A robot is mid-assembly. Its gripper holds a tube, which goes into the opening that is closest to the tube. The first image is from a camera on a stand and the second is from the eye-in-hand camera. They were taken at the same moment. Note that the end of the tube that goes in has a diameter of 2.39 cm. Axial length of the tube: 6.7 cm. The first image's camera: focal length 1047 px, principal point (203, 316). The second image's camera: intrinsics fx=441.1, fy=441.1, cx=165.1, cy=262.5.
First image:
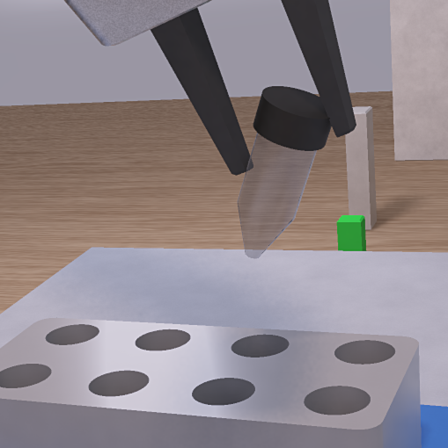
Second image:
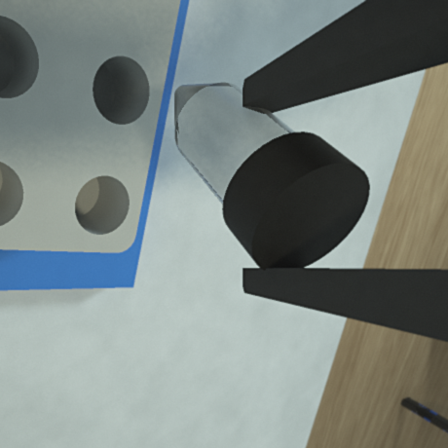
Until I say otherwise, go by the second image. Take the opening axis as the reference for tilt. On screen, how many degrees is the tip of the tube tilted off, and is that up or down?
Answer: 21°, up

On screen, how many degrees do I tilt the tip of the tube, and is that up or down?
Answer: 21°, down

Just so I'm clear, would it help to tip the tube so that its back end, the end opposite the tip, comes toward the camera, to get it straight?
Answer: No
